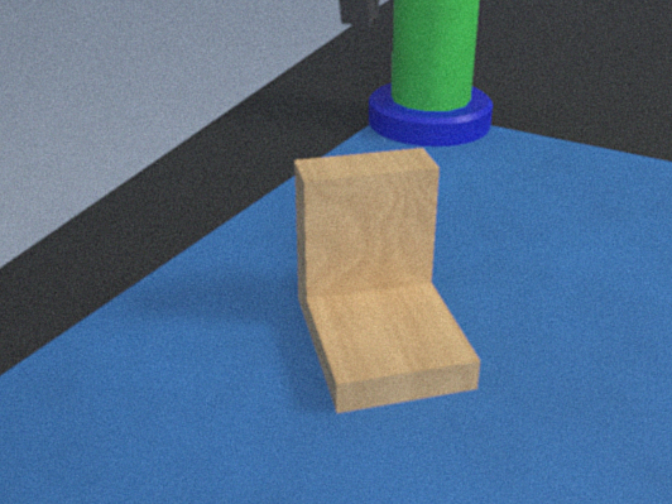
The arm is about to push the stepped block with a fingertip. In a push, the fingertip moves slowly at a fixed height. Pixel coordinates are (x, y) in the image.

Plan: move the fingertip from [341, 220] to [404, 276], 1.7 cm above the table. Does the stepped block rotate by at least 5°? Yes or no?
Yes
